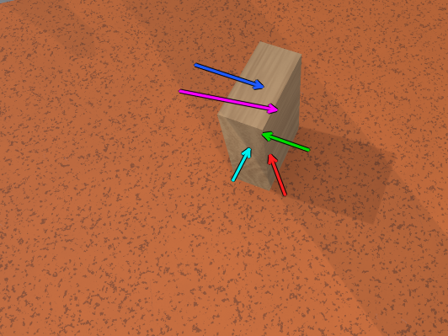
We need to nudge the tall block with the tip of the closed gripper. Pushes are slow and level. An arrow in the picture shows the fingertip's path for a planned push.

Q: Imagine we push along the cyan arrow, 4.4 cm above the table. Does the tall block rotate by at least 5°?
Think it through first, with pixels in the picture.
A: The push goes from [233, 180] to [249, 149].
In the picture, it goes mostly up.
The center of mass is at [265, 122].
The push's line passes through the center of mass.
Pushing up, through the center of mass, slides it with almost no turn.
Answer: No
